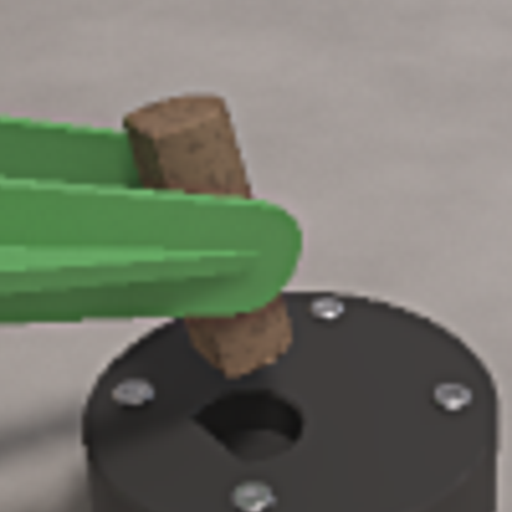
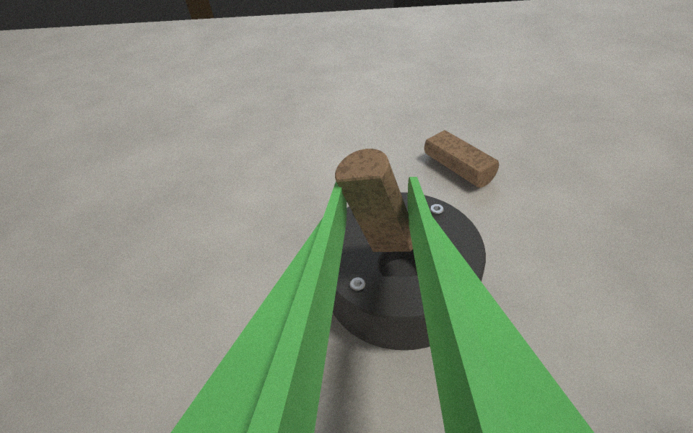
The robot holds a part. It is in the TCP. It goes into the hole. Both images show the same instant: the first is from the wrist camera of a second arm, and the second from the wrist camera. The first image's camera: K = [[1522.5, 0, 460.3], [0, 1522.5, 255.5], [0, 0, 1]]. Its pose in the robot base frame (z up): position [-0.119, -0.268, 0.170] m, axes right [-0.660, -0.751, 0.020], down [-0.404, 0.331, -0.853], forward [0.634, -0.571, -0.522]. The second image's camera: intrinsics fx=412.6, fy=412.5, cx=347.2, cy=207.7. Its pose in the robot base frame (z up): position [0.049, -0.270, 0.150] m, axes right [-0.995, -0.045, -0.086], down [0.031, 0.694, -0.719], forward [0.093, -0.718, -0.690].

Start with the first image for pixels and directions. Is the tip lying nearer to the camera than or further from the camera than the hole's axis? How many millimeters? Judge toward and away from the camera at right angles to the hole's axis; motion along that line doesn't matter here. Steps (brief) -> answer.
The first image: tip at (239, 352), hole at (245, 424)
The second image: tip at (393, 241), hole at (401, 264)
Let g be the gap along the axis, d the offset away from the first image's camera, and s the offset to the right in the first image
s ≈ -0.2 mm
In the first image it looks 11.1 mm out along the axis: 0.79 g + 0.61 d = 11.1
In the second image it looks -3.0 mm across the axis (right is positive): -0.87 d + 0.48 s = -3.0
Solving: g = 11.5 mm, d = 3.3 mm
Answer: further, 3.3 mm

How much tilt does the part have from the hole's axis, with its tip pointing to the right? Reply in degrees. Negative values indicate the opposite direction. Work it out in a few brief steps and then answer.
Tip at (239, 352)
30 mm back along its center line: (185, 173)
If it were straight, that would be at (227, 181)
The difference has a component of 42.6 px to the left
At about 6.98 px/mm, that's 42.6 / 6.98 = 6.1 mm
Its tail end leans asin(6.1 / 30) = 12° that way, so its tip points to the right
Answer: 12

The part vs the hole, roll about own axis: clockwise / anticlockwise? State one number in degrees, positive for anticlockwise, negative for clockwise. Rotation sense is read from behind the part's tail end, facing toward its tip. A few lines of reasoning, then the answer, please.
Across its tip, its midline runs from (202, 367) to (275, 336)
Matched to the hole, that would run from (206, 369) to (271, 334)
So it's rolled about 11° clockwise
Answer: -11

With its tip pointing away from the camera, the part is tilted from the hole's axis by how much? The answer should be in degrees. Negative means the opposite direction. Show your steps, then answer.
If it were straight, the part would be seen about 55° from end-on
It's seen about 65° from end-on
Its tail end leans 65 - 55 = 10° further from the camera, so its tip points nearer to the camera
Answer: -10
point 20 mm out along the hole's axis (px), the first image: (238, 317)
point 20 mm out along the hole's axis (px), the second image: (402, 228)
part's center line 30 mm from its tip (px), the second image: (369, 187)
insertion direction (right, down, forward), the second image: [0.09, 0.72, 0.69]
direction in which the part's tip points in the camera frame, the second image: [0.33, 0.63, 0.70]
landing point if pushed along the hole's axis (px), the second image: (394, 260)
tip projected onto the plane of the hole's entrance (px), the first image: (243, 411)

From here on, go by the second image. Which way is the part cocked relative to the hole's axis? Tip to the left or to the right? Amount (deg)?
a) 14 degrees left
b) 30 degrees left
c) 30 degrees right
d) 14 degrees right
d
